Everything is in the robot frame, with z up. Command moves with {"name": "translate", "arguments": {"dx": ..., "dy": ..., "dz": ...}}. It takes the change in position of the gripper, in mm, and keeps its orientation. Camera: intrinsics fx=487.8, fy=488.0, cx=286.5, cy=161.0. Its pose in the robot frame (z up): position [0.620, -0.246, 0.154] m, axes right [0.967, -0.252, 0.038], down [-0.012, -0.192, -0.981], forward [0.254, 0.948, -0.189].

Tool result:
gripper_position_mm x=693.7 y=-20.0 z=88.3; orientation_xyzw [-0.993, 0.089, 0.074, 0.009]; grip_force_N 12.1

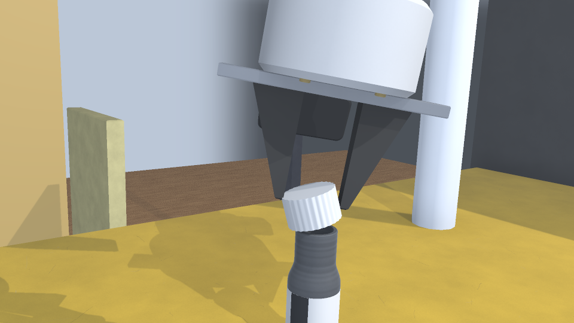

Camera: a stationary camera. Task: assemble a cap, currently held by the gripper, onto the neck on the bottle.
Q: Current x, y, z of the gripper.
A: x=693.7 y=-20.0 z=88.3

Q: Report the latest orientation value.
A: [-0.993, 0.089, 0.074, 0.009]
